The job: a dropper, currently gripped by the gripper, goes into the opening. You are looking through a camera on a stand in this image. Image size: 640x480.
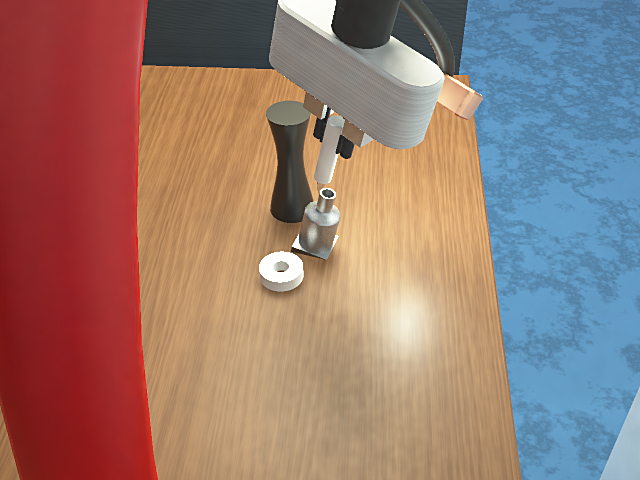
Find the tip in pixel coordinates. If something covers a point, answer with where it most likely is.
(318, 192)
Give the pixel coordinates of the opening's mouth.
(327, 193)
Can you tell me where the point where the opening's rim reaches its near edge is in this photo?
(326, 197)
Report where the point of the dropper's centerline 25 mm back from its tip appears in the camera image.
(324, 170)
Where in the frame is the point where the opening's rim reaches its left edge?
(321, 191)
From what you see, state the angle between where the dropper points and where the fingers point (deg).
1
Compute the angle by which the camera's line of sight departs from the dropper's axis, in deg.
47
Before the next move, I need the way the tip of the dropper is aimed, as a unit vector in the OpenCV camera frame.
[-0.18, 0.67, 0.72]
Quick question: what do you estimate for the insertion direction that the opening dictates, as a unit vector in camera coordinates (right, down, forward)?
[-0.18, 0.68, 0.71]
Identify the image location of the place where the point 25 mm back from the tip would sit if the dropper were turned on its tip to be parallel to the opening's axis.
(324, 170)
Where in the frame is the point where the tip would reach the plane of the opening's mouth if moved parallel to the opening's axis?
(318, 193)
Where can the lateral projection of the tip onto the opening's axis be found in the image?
(328, 191)
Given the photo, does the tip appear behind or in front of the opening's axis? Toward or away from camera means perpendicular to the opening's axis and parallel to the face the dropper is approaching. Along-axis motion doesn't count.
In front
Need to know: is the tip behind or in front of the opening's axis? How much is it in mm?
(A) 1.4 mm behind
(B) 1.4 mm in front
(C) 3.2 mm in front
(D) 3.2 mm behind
C
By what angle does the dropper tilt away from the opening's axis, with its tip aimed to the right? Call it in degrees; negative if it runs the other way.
0
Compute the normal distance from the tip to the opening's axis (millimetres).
8.5
